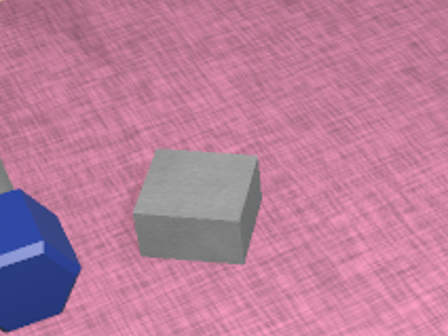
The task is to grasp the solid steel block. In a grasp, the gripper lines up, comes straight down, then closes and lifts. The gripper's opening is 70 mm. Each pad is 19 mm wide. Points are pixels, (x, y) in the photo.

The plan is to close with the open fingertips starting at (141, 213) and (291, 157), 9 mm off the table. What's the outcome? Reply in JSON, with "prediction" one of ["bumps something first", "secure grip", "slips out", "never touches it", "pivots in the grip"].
{"prediction": "bumps something first"}
